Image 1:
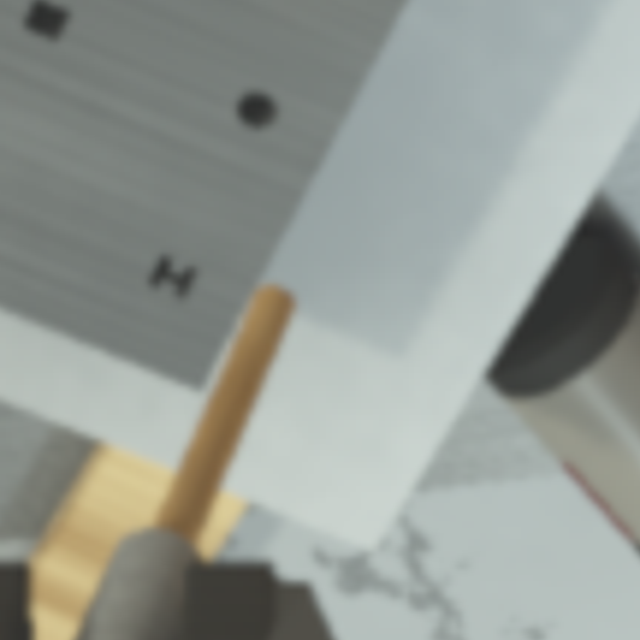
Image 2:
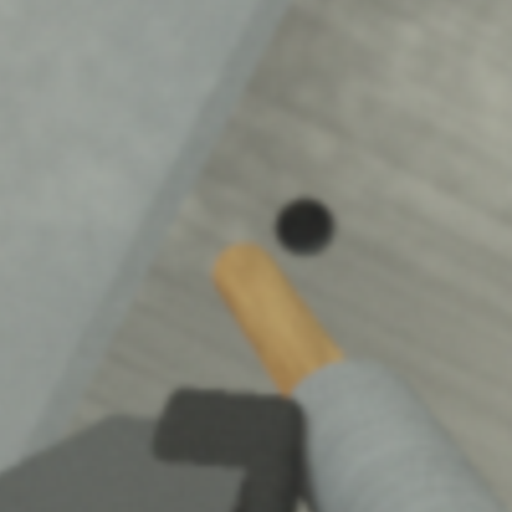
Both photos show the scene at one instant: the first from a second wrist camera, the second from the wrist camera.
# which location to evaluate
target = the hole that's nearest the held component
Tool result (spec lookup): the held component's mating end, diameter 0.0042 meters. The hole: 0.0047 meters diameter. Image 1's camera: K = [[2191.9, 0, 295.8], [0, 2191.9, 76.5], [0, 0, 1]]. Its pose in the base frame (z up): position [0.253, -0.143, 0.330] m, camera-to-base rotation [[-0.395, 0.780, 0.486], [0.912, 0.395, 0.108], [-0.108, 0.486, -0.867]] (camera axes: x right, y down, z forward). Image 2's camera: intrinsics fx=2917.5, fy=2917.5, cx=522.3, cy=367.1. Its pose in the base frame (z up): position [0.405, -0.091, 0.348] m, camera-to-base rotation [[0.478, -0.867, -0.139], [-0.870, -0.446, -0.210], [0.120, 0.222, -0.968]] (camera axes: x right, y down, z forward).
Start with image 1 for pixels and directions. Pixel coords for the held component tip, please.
(274, 302)
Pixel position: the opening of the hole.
(256, 110)
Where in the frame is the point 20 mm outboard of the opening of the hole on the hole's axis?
(232, 208)
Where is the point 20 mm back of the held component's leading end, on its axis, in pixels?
(222, 425)
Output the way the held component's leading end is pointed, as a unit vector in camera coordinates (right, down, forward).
[0.23, -0.46, 0.86]
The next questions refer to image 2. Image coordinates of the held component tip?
(244, 273)
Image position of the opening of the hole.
(305, 227)
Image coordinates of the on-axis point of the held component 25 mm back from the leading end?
(307, 366)
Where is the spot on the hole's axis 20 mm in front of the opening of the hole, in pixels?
(318, 276)
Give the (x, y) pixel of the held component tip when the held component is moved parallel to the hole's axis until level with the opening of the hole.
(232, 193)
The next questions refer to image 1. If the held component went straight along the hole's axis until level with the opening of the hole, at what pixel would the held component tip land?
(309, 131)
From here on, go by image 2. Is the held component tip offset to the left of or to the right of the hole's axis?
left
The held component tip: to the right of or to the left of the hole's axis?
left
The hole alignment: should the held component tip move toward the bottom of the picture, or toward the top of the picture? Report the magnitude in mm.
down, 2.8 mm
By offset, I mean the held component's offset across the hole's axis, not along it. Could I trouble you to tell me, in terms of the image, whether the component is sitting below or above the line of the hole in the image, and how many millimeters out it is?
Above, 2.8 mm
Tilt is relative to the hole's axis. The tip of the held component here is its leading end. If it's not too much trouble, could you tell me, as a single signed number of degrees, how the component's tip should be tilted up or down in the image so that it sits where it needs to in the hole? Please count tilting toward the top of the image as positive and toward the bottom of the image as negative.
-2°
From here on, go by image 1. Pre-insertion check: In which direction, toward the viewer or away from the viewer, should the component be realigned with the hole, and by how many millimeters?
Toward the viewer, 1.1 mm
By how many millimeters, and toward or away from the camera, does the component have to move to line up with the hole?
1.1 mm toward the camera.
